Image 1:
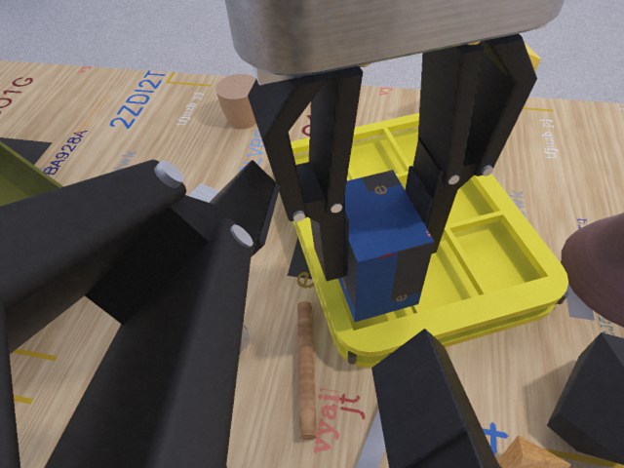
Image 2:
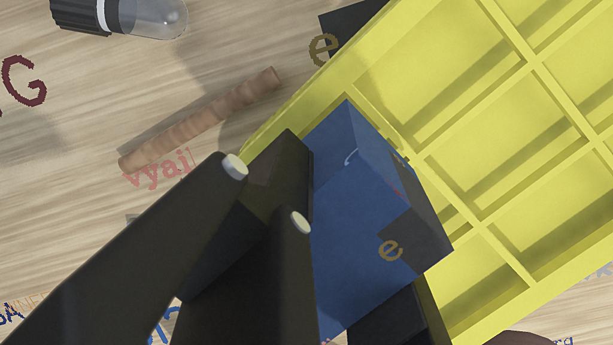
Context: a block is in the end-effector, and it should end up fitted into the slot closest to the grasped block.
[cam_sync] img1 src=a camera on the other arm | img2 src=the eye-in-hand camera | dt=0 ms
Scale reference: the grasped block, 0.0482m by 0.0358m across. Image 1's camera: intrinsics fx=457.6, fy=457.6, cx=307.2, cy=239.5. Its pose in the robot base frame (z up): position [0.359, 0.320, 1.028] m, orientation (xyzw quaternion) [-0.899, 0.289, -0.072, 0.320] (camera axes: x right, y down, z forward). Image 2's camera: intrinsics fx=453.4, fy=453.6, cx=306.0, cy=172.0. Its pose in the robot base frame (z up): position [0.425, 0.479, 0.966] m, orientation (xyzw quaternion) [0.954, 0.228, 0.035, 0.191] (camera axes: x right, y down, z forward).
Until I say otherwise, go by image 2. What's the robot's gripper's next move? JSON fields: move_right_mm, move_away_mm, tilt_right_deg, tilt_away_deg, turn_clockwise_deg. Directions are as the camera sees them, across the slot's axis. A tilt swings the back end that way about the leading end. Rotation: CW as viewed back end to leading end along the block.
{"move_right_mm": -0.1, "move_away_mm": -0.1, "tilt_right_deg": 1, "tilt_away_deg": 0, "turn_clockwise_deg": 0}
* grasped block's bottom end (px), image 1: (370, 277)
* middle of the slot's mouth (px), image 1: (369, 285)
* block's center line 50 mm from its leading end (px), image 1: (376, 219)
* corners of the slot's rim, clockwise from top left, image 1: (326, 259), (384, 244), (417, 312), (353, 330)
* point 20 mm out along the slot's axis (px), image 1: (371, 264)
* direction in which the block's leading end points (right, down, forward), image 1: [0.06, 0.61, 0.79]
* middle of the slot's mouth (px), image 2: (329, 169)
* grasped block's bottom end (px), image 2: (330, 177)
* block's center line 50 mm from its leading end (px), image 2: (334, 251)
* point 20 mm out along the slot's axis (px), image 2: (331, 191)
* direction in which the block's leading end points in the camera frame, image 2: [0.03, -0.38, 0.92]
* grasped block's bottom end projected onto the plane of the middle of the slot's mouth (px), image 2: (330, 169)
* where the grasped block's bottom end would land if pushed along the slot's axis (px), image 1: (370, 284)
